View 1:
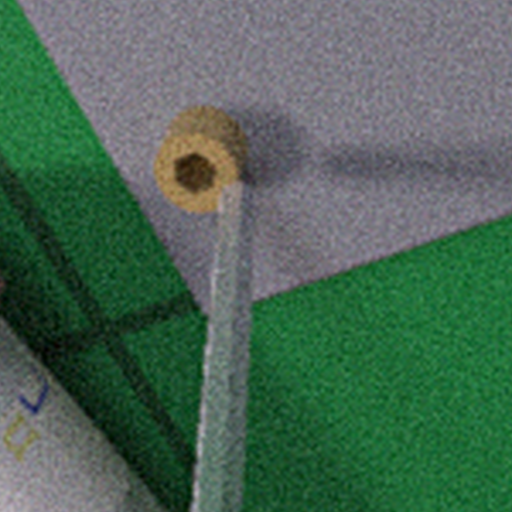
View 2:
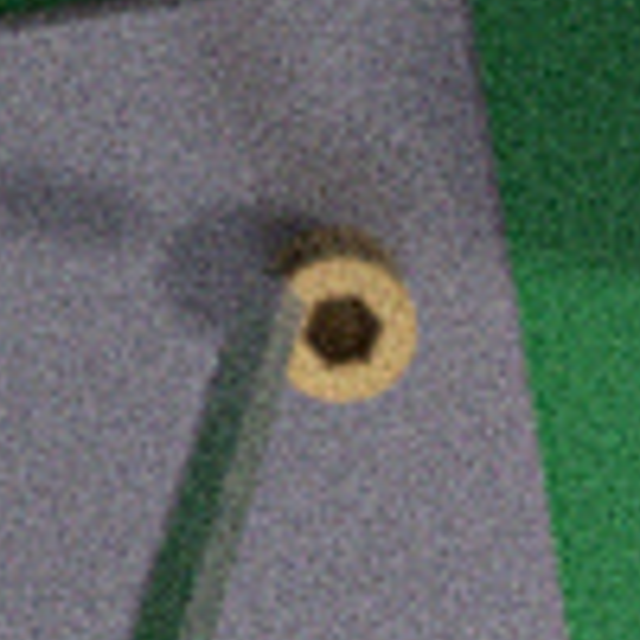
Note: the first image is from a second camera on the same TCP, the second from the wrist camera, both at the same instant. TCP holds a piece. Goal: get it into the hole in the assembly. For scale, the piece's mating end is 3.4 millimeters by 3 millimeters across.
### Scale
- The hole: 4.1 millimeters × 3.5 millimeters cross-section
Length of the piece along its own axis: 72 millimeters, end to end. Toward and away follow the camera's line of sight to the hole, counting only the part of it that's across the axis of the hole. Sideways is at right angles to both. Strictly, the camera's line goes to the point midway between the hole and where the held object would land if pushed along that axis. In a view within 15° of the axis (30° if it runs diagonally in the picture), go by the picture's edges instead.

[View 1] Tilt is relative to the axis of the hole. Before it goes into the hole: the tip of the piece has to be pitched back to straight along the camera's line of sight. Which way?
Toward the lens

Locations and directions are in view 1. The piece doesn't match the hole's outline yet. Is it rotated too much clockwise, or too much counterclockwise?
It's rotated too much clockwise.

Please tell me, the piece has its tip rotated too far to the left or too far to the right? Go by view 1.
Too far to the left.

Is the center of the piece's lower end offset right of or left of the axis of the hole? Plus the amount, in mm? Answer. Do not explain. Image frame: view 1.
4.1 mm right

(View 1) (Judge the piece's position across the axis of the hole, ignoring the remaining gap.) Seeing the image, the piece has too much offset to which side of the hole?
The right

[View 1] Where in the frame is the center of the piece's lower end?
(238, 198)

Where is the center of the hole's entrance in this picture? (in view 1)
(195, 174)

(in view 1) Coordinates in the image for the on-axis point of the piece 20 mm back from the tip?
(229, 318)

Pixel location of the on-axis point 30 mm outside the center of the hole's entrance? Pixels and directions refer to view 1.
(113, 377)

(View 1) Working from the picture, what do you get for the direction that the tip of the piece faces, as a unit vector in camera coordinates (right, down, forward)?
[0.00, -0.68, 0.73]

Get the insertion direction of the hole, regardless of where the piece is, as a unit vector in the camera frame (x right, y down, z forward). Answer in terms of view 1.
[0.16, -0.72, 0.68]

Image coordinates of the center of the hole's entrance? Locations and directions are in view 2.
(342, 331)

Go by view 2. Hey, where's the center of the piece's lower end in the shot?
(271, 304)

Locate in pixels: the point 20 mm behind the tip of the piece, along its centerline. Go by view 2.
(220, 468)

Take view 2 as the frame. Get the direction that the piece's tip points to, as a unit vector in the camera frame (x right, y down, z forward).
[0.00, -0.53, 0.85]

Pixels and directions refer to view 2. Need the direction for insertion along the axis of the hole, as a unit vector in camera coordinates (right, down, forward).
[-0.16, -0.52, 0.84]

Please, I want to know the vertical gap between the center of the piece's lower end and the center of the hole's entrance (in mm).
1.7

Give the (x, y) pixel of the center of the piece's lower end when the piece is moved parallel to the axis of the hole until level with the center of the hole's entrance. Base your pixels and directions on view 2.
(269, 292)

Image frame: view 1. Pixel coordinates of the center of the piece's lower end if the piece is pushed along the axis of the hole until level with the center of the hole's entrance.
(241, 188)
